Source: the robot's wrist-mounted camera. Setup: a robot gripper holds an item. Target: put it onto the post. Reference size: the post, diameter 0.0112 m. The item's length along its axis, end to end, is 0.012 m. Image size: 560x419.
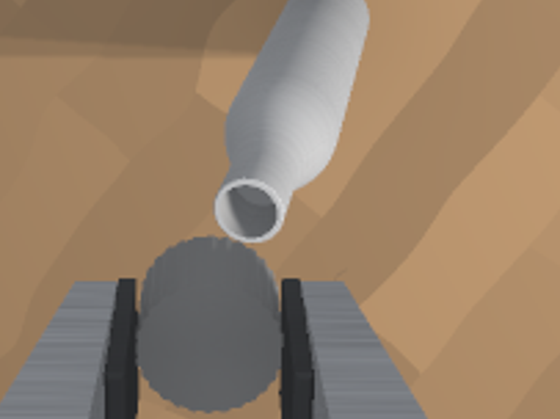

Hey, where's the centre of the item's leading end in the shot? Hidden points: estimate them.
(209, 297)
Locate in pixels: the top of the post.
(248, 211)
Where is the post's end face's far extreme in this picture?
(236, 240)
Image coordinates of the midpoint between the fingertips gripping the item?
(209, 336)
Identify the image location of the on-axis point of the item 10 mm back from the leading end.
(209, 341)
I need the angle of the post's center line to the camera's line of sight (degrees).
29
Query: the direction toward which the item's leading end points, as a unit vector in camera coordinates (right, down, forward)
[0.00, -0.30, 0.95]
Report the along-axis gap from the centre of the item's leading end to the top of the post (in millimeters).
27.1
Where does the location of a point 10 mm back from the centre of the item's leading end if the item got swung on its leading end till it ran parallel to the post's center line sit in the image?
(191, 340)
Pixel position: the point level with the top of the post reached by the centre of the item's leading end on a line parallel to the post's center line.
(248, 203)
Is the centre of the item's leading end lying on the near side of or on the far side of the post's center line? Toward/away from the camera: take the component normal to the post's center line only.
Near side
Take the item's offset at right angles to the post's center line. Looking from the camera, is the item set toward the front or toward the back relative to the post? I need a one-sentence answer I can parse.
It is set toward the front.
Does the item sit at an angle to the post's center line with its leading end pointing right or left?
Left
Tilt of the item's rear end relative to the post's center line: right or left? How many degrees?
12° right
